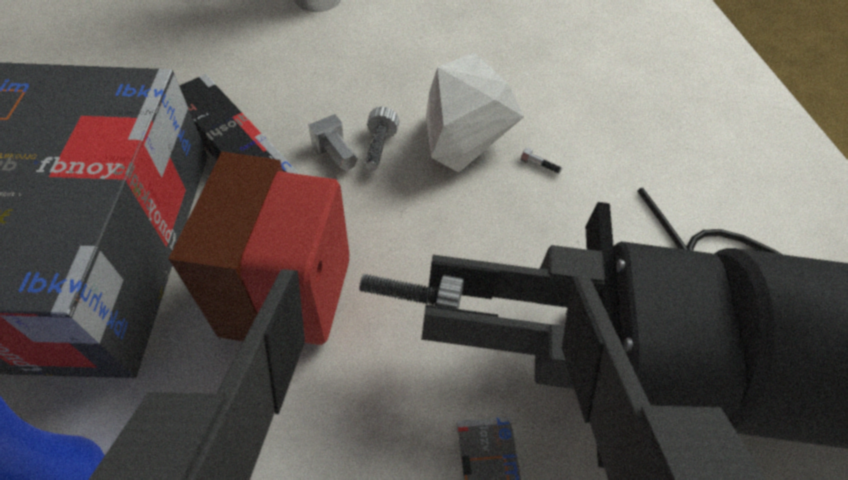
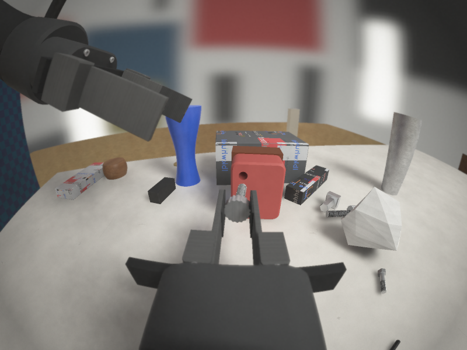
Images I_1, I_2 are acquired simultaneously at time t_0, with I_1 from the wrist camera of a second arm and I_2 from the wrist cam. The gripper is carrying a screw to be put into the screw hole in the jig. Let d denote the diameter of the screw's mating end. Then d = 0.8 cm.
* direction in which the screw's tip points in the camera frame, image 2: [0.13, -0.38, 0.91]
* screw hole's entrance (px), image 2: [243, 175]
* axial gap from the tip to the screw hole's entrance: 17.6 mm
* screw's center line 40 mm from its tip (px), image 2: [237, 211]
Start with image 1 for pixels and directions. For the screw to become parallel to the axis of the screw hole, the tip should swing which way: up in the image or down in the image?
down
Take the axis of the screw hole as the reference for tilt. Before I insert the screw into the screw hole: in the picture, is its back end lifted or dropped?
Dropped
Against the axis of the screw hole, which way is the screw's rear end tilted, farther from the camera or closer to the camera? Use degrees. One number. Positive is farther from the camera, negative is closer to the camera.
-4
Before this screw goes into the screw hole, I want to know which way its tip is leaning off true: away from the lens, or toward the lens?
Away from the lens
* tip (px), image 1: [361, 282]
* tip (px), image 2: [242, 187]
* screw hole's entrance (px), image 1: [319, 270]
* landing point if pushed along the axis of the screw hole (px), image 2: [242, 178]
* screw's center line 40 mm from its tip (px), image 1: [457, 301]
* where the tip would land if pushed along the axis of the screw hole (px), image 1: [319, 275]
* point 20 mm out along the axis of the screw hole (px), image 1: [367, 278]
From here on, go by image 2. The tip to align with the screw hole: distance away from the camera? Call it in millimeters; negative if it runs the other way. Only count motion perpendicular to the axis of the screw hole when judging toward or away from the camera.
-3.3
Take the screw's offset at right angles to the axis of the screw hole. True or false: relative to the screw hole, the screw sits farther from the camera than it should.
True
